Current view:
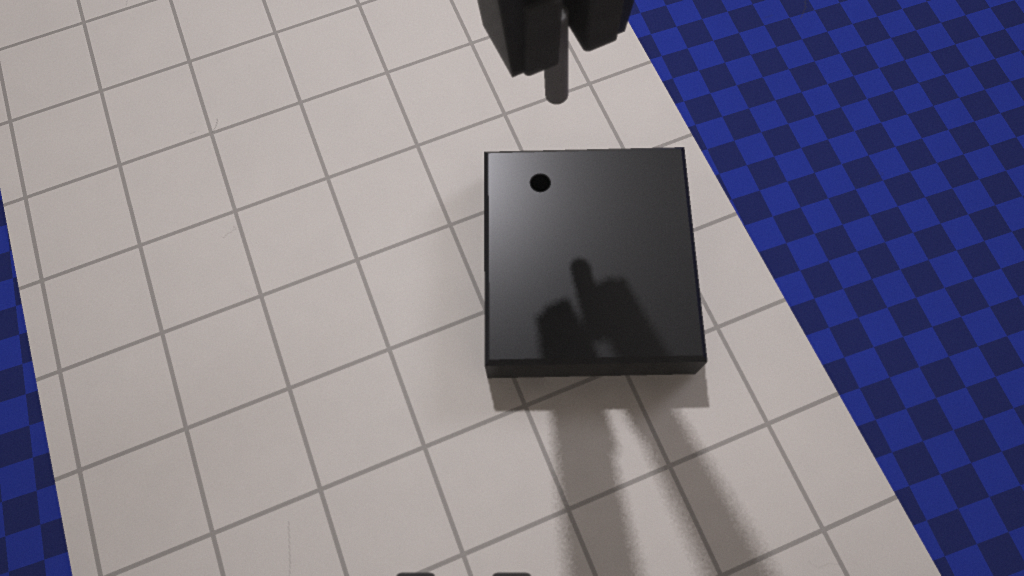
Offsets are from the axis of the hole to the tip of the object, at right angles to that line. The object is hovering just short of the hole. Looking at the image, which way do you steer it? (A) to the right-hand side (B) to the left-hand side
B
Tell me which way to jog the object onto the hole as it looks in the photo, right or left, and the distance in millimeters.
Left, 3.0 millimeters
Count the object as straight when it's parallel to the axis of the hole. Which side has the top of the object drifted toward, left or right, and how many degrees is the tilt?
Left, 3°
